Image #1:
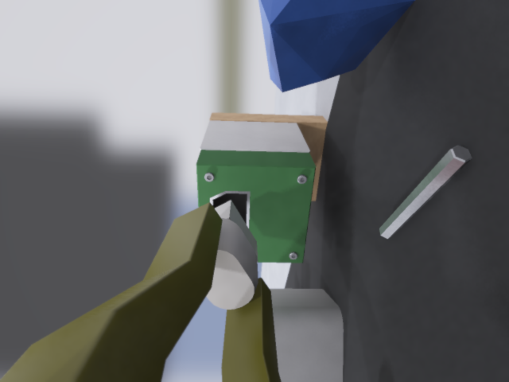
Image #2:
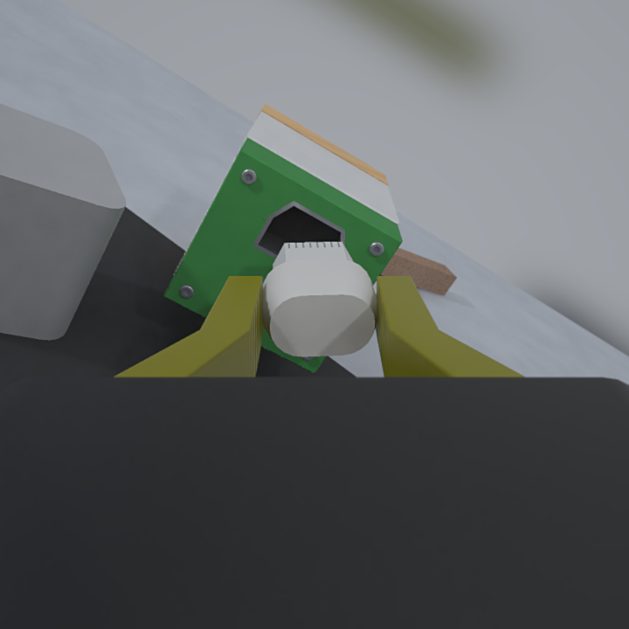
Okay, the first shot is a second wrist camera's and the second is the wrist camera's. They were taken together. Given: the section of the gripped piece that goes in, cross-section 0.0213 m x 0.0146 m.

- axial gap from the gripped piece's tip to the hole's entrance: 16.4 mm
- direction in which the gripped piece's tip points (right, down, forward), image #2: [-0.07, -0.45, 0.89]
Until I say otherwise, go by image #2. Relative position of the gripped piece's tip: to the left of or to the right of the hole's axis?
right
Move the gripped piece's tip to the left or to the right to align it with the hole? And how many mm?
left, 3.1 mm
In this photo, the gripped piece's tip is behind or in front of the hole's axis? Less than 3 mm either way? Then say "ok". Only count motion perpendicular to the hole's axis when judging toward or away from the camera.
ok
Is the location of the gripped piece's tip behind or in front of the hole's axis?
behind
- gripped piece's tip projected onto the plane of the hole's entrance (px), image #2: (314, 247)
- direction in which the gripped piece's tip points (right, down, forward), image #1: [-0.02, -0.38, 0.92]
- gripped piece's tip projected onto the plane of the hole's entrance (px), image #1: (230, 208)
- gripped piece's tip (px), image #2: (313, 267)
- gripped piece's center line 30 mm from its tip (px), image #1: (223, 274)
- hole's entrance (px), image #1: (229, 214)
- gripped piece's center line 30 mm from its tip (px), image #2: (321, 319)
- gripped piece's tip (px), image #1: (228, 228)
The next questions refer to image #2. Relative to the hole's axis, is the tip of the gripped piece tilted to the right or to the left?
left
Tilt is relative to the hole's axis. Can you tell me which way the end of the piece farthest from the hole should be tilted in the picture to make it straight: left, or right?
Left
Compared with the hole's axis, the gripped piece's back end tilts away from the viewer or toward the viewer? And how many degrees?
away, 2°
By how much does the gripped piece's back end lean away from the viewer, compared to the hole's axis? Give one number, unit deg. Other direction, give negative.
2
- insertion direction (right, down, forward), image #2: [0.01, -0.42, 0.91]
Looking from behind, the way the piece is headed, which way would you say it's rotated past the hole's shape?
Counterclockwise.
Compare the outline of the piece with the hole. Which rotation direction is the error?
Counterclockwise
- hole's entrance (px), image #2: (304, 241)
